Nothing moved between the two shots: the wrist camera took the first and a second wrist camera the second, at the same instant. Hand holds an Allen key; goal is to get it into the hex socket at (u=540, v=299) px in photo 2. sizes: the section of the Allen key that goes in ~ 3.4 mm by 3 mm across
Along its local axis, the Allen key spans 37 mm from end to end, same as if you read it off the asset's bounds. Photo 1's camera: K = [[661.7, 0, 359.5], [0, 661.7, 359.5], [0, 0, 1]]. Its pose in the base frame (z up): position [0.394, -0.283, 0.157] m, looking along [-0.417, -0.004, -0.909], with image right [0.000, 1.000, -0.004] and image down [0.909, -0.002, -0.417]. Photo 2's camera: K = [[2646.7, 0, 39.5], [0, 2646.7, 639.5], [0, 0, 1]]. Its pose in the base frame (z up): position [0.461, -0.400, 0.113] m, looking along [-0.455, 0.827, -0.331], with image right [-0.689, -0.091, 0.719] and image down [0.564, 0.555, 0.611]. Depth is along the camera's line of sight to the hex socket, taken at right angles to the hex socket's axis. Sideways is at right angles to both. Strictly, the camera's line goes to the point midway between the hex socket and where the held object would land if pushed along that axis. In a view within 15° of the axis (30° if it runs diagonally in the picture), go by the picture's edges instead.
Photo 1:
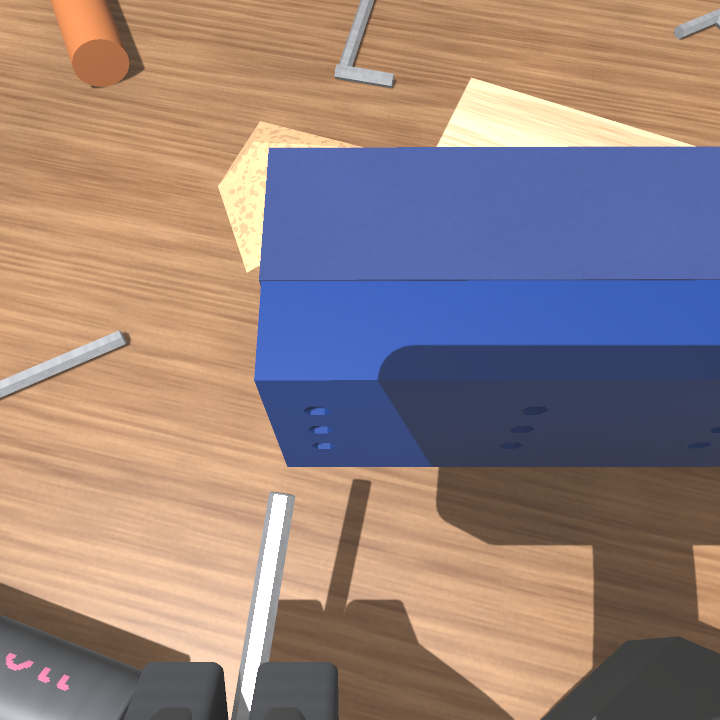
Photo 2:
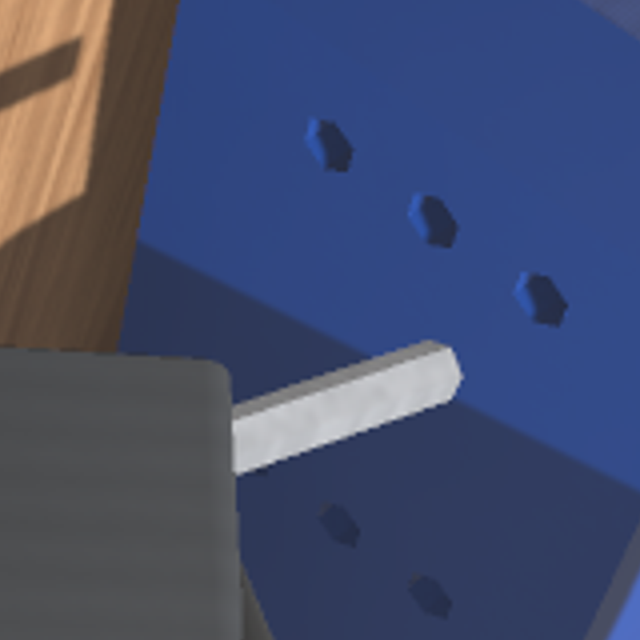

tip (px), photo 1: [282, 493]
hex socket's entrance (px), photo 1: [316, 411]
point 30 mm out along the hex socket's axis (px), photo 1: [309, 651]
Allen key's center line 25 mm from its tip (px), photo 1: [248, 701]
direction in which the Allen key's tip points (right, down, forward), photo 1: [0.15, -0.97, 0.17]
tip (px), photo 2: [443, 368]
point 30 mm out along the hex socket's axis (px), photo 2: [191, 592]
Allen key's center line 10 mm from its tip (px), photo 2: [297, 418]
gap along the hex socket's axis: 12 mm
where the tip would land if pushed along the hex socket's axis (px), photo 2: [571, 261]
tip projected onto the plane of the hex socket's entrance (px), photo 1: [286, 408]
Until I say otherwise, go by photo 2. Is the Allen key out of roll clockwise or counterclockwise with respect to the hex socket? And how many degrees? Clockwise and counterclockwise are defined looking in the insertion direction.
0°
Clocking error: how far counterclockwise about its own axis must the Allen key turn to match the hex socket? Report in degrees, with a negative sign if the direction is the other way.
0
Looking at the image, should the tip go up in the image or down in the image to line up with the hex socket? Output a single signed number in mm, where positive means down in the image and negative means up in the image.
1
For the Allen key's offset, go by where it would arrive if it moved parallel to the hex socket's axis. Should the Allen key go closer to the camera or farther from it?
Farther
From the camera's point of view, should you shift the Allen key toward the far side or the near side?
The far side
